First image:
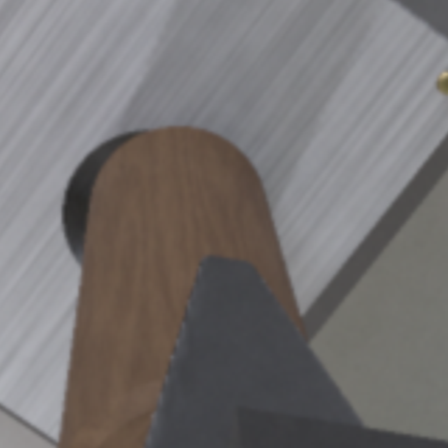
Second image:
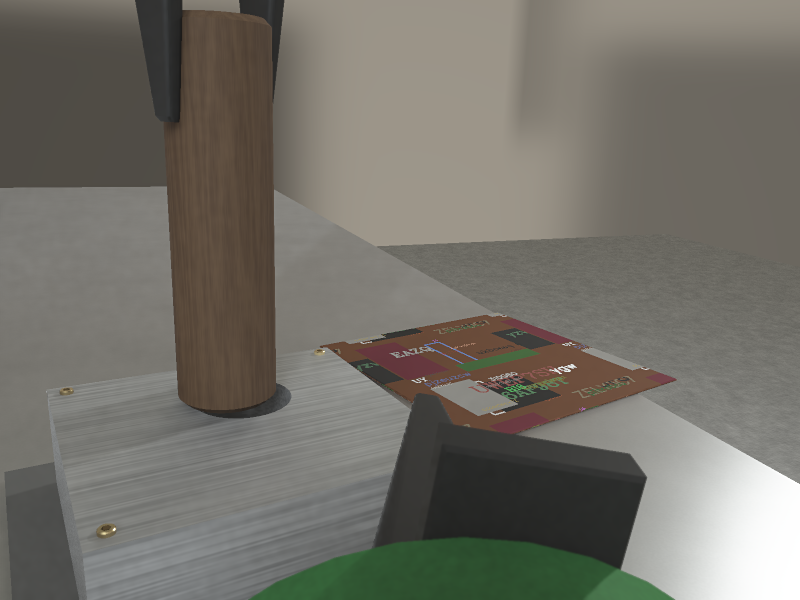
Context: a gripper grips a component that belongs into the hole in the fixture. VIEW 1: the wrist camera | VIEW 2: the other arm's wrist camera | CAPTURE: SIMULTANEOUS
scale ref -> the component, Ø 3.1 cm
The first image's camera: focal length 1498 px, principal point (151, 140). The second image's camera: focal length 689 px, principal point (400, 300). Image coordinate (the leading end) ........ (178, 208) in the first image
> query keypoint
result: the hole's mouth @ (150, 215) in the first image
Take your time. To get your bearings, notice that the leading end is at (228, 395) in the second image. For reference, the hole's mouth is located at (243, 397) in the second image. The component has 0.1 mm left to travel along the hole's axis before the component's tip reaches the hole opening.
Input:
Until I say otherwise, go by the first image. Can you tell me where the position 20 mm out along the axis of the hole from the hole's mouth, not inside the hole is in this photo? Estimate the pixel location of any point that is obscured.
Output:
(150, 250)

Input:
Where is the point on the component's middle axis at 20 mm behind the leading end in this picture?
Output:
(180, 242)

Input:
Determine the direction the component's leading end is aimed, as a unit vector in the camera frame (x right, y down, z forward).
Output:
[0.00, -0.23, 0.97]

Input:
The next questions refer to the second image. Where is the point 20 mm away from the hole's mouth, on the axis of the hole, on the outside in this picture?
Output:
(241, 339)

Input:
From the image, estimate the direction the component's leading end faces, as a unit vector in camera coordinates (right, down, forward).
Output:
[-0.04, 0.96, 0.27]

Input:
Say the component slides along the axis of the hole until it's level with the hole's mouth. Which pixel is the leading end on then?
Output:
(228, 396)

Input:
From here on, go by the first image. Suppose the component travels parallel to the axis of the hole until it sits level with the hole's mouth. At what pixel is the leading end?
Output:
(178, 208)

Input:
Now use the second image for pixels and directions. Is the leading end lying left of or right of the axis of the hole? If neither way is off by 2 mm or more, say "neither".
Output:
left

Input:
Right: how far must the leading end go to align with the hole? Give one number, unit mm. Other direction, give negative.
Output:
4.7

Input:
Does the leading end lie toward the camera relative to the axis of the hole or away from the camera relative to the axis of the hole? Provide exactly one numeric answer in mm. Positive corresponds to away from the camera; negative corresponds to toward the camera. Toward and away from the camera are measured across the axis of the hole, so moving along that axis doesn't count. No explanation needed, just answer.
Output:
2.0

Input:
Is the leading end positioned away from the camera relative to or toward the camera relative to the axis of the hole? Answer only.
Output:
away

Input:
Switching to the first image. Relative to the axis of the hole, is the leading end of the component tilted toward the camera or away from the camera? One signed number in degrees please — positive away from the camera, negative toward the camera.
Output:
0
